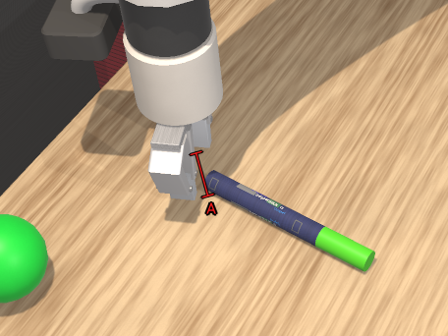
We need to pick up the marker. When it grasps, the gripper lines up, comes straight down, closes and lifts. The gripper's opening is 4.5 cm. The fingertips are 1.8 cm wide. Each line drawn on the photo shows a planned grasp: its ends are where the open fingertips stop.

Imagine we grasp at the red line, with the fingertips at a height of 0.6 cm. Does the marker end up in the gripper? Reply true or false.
false
